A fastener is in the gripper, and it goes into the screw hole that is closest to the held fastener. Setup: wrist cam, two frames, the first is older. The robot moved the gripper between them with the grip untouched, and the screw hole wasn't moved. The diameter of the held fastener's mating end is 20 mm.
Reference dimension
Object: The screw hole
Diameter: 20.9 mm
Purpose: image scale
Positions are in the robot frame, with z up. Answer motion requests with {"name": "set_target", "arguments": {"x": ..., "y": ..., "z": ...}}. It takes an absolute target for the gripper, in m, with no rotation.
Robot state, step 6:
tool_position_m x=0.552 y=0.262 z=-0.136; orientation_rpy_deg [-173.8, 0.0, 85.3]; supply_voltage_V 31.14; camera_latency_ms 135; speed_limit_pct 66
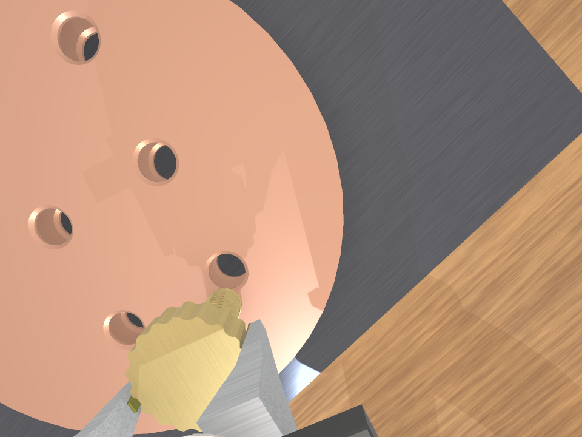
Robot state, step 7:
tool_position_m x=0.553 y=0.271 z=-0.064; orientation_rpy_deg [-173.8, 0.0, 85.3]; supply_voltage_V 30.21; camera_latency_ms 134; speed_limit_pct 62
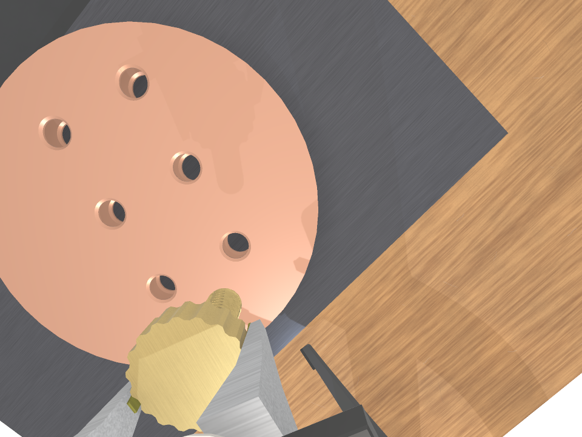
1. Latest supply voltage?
30.21 V

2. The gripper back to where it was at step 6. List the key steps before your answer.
Now at x=0.553 y=0.271 z=-0.064
Move by x=-0.001 y=-0.009 z=-0.072
x: 0.553 - 0.001 = 0.552
y: 0.271 - 0.009 = 0.262
z: -0.064 - 0.072 = -0.136
Final answer: {"name": "set_target", "arguments": {"x": 0.552, "y": 0.262, "z": -0.136}}
